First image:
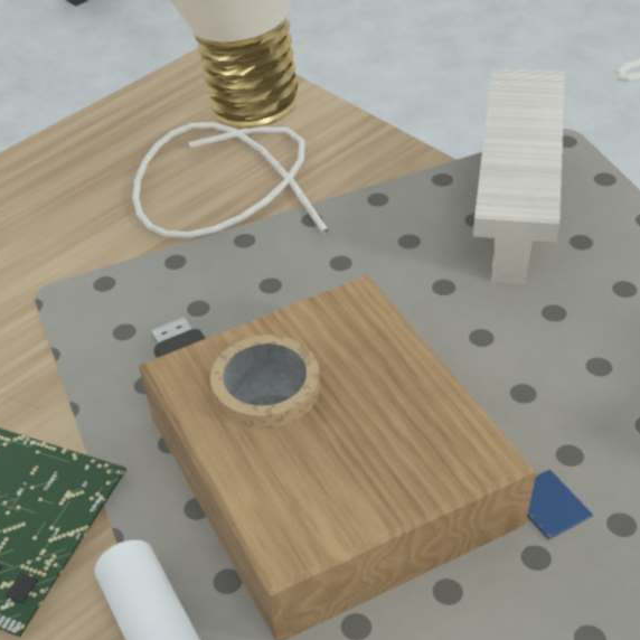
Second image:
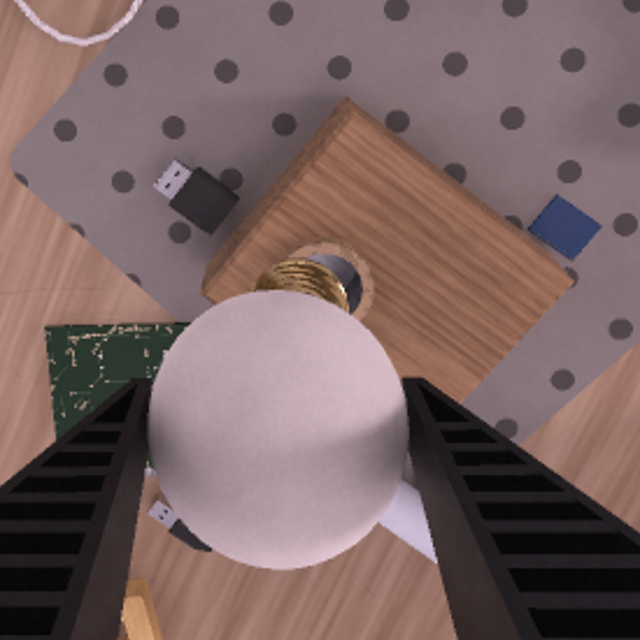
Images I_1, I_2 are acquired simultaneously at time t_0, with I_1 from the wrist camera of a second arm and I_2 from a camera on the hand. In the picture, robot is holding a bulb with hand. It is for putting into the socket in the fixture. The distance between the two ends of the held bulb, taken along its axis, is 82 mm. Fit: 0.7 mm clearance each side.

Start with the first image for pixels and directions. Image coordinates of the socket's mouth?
(264, 373)

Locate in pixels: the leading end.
(255, 105)

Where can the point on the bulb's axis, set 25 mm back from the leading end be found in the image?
(240, 20)

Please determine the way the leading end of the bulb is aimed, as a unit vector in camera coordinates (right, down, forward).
[0.16, 0.66, 0.73]

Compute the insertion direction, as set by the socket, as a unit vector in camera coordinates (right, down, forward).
[0.08, 0.63, 0.77]

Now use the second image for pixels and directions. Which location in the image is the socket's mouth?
(324, 289)

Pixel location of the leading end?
(299, 302)

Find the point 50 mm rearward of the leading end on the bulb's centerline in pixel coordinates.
(280, 403)

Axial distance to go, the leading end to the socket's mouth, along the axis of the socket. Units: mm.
78.0 mm

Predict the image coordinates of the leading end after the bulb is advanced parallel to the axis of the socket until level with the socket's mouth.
(295, 210)

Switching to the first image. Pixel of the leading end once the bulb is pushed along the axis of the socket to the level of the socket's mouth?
(275, 306)

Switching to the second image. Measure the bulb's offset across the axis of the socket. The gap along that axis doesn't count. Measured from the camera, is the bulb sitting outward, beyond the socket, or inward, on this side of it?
Inward

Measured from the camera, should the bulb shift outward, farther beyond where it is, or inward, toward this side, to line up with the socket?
Outward

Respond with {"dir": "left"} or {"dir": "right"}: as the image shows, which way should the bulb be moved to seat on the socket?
{"dir": "right"}

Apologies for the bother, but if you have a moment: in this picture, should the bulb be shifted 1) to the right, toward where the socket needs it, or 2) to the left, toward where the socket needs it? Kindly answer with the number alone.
1

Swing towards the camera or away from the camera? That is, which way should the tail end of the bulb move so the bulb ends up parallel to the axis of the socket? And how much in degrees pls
Away, 1°

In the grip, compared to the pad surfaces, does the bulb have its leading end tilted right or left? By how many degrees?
Right, 8°

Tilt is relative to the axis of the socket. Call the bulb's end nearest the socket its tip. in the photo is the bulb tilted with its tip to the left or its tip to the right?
right

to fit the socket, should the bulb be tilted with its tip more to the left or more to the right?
left

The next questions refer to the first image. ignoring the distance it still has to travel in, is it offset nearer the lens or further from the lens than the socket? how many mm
further from the lens, 30.7 mm
